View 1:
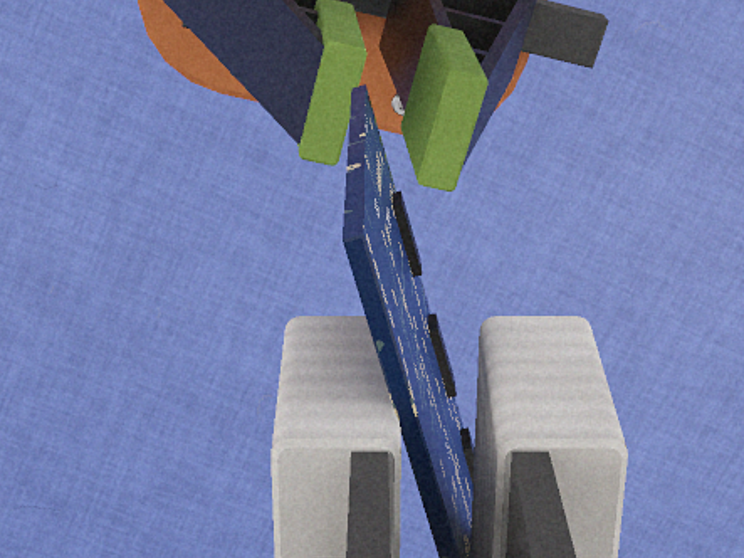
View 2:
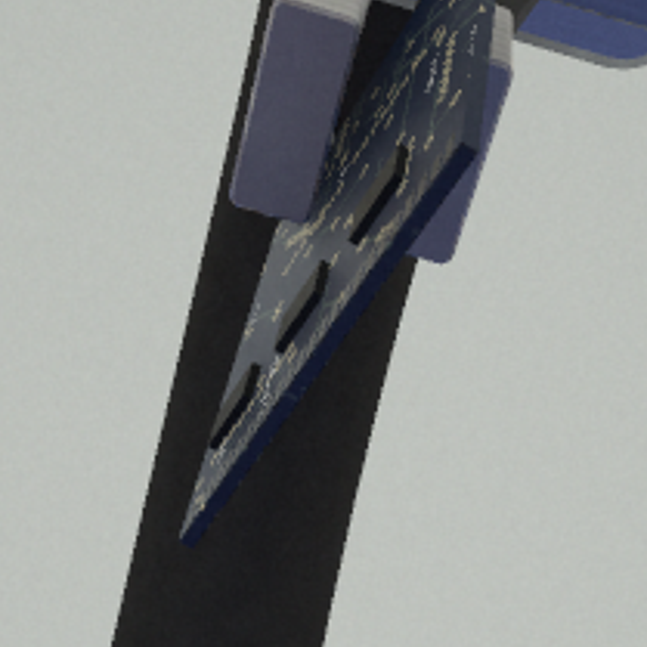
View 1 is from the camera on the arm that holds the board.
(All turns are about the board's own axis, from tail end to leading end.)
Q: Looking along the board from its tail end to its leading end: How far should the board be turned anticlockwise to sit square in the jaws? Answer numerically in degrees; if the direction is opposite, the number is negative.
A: -16
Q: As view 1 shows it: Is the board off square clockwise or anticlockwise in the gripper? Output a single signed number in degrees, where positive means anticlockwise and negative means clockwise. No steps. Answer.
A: +16
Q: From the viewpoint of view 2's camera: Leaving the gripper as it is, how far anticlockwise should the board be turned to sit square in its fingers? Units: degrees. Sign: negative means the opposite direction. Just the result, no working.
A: +16
